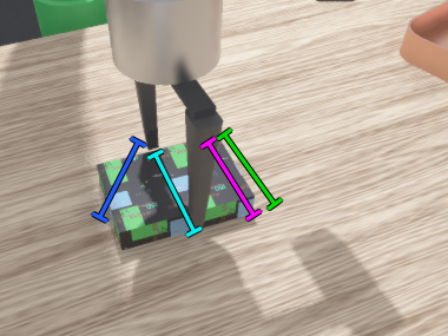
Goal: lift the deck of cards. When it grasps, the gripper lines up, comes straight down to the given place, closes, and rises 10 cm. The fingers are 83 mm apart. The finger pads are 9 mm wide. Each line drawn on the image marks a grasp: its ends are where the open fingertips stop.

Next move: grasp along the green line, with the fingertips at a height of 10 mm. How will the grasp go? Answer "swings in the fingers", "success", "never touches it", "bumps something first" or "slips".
never touches it
